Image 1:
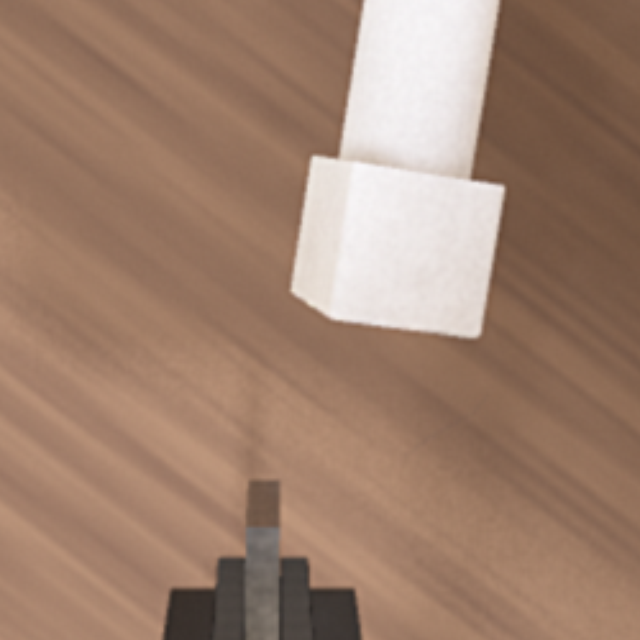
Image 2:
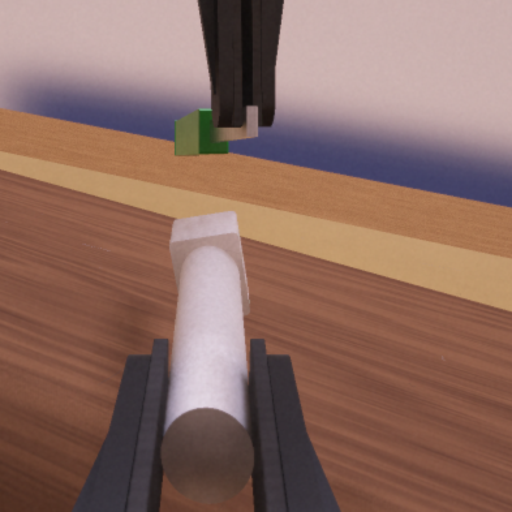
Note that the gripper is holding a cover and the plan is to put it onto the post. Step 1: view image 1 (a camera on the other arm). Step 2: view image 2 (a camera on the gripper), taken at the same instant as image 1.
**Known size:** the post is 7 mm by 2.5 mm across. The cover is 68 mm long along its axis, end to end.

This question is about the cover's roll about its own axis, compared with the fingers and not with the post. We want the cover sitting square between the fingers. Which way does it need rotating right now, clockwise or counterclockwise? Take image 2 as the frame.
It needs rotating clockwise, by 10°.
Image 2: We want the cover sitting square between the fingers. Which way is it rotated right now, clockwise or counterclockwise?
Right now it's rotated counterclockwise, by 10°.
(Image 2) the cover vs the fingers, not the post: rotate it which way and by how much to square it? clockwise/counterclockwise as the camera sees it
clockwise, 10°
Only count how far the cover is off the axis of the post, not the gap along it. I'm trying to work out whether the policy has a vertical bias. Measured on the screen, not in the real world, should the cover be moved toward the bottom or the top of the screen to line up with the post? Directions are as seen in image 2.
Top
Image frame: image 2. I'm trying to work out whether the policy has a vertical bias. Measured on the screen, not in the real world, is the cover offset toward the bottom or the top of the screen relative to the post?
Bottom
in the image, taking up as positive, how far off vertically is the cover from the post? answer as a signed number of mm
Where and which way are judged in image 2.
-30 mm
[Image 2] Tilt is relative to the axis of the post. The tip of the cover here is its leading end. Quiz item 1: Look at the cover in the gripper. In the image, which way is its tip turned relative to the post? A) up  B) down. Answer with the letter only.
A
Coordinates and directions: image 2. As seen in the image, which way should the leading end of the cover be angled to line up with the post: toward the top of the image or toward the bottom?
bottom
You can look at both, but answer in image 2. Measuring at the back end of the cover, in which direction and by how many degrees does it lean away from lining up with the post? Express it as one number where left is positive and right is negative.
+8°
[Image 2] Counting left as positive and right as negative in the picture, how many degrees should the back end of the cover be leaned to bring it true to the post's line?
-8°
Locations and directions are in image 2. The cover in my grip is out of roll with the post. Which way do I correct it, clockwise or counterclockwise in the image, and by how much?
Clockwise, by 10°.
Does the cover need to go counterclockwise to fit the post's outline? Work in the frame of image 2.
No
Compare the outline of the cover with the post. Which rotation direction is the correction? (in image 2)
Clockwise
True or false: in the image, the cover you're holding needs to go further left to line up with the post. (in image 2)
False
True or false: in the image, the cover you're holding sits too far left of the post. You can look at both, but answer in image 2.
True
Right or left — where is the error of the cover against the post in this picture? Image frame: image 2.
Left
